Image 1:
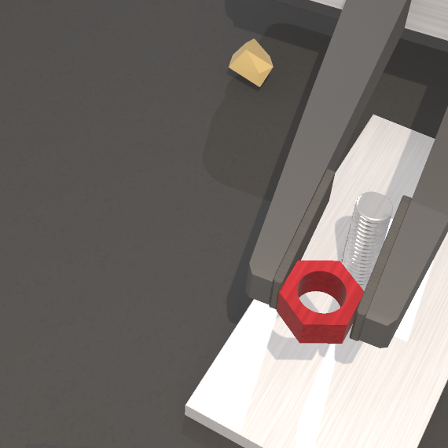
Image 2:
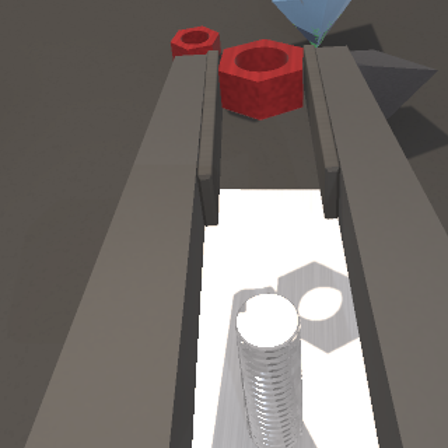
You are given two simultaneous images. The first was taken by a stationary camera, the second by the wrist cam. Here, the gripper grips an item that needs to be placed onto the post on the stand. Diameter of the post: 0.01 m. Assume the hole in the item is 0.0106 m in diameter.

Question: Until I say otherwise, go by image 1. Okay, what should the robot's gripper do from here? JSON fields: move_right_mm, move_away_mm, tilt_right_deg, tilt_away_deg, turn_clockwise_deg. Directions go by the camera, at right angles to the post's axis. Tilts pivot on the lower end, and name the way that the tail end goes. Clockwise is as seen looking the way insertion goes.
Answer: {"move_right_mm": 6.9, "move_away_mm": 43.7, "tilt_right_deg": 0, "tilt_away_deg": 4, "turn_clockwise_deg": 0}
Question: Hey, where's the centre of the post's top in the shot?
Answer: (374, 205)
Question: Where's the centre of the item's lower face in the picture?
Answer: (317, 311)
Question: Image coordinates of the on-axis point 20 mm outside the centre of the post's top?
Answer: (388, 152)
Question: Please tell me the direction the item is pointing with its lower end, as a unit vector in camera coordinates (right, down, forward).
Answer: [0.01, 0.64, 0.77]
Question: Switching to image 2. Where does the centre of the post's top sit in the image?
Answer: (267, 319)
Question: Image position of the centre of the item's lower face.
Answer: (263, 96)
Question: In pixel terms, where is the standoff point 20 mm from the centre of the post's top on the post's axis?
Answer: (260, 223)
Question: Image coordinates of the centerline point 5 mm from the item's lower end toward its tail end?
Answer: (262, 74)
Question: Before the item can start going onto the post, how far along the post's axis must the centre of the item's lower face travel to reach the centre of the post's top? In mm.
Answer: 10.1 mm
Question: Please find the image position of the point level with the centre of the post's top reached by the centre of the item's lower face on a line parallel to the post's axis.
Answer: (266, 136)
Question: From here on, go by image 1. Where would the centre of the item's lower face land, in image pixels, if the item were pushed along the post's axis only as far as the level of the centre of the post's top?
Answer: (312, 336)
